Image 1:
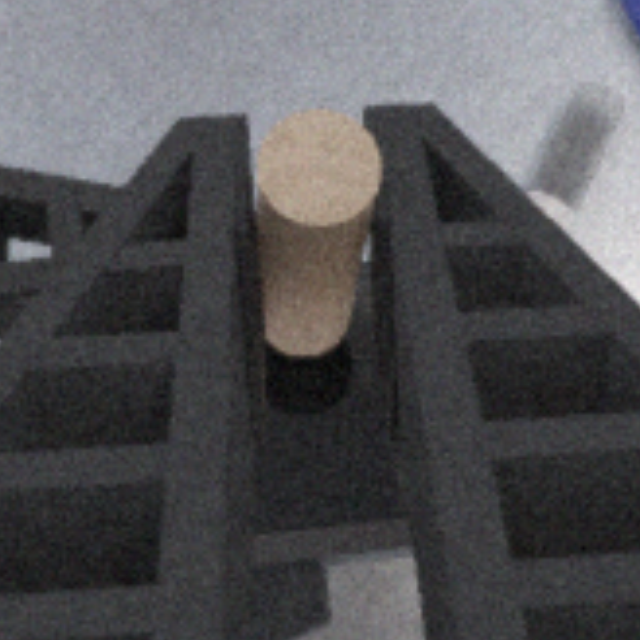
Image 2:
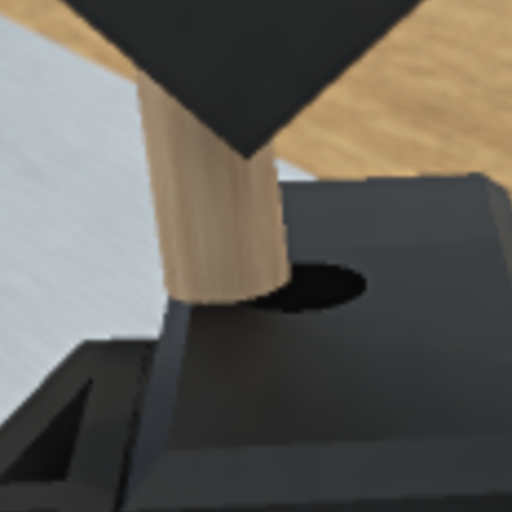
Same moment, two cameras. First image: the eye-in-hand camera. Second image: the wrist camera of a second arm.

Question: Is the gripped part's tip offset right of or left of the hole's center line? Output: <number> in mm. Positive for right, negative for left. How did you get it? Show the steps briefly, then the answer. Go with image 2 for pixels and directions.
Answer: Tip at (227, 281), hole at (301, 286)
Gap along the axis ≈ 0.4 mm
Pushed straight in, it lands at (227, 287)
Its miss has a component of 73.2 px left
Scale that way ≈ 16.34 px/mm
Offset = 73.2 / 16.34 = 4.5 mm
=> -4.5

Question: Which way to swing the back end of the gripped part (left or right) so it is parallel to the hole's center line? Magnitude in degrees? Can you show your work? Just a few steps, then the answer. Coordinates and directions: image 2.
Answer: Tip at (227, 281)
10 mm back along its center line: (207, 123)
If it were straight, that would be at (215, 124)
The difference has a component of 8.3 px left
At about 16.95 px/mm, that's 8.3 / 16.95 = 0.5 mm
Its back end leans asin(0.5 / 10) = 3° that way, so its tip points right
=> 3° right

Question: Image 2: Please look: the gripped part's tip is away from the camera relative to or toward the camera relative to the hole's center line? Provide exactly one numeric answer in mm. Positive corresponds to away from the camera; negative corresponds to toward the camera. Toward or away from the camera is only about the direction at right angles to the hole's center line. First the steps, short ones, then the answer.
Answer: Tip at (227, 281), hole at (301, 286)
Gap along the axis ≈ 0.4 mm
Pushed straight in, it lands at (227, 287)
Its miss has a component of 4.5 px away from the camera
Scale that way ≈ 6.02 px/mm
Offset = 4.5 / 6.02 = 0.7 mm
=> 0.7
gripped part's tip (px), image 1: (303, 310)
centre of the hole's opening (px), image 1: (303, 366)
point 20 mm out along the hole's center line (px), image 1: (302, 315)
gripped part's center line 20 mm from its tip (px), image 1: (311, 235)
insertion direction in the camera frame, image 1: [-0.01, 0.30, 0.95]
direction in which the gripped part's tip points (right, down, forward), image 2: [0.08, 0.93, 0.35]
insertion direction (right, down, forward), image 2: [0.03, 0.92, 0.38]
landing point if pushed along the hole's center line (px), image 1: (303, 311)

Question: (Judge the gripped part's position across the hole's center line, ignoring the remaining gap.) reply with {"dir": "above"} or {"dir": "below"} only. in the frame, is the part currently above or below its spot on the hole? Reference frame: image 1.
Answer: {"dir": "above"}

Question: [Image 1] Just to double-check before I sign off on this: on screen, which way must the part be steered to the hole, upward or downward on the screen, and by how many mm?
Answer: Downward, 4.5 mm
